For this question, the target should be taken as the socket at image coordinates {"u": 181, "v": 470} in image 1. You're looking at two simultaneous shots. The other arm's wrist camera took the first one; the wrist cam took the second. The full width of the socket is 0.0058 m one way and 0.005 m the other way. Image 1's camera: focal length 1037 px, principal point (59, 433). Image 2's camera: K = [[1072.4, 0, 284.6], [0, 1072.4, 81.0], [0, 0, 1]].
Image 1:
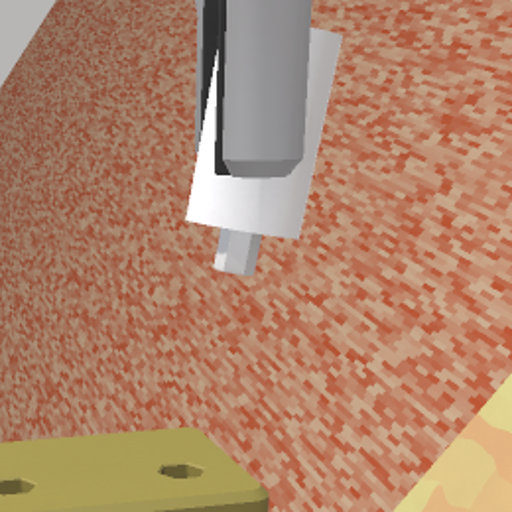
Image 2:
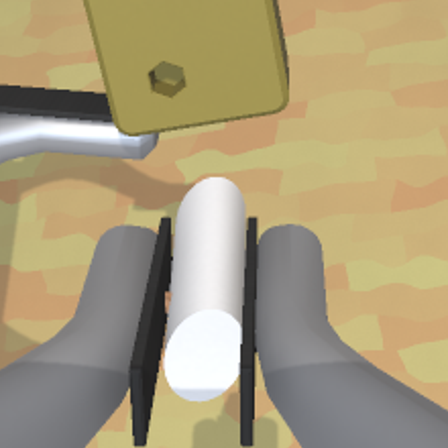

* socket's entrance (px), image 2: (167, 80)
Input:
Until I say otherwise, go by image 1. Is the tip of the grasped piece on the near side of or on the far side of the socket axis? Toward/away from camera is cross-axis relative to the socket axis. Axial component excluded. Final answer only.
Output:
far side
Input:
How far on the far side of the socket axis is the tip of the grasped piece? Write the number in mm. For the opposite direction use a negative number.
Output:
8.8
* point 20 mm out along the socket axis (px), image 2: (152, 136)
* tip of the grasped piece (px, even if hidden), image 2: (211, 195)
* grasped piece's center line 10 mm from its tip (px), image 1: (249, 189)
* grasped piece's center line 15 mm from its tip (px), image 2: (208, 272)
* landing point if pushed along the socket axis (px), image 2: (220, 124)
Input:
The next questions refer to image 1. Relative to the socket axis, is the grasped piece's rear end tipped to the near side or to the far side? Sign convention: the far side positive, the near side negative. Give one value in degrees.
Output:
3
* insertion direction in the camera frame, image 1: [0.02, 0.95, 0.31]
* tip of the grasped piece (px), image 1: (233, 271)
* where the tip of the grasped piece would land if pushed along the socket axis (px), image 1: (227, 448)
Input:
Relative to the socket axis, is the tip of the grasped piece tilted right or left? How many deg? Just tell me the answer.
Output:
left, 9 deg
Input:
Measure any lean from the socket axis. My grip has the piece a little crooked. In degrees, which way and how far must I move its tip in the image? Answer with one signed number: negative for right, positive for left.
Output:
-9°
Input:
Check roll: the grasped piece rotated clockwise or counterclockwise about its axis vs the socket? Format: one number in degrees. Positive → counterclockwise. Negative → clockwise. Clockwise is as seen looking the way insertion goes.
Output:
-22
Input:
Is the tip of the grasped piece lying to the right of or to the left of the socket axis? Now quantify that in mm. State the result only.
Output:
right, 5.7 mm
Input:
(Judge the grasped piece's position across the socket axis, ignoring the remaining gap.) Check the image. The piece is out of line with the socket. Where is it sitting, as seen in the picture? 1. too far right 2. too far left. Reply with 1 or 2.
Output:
1
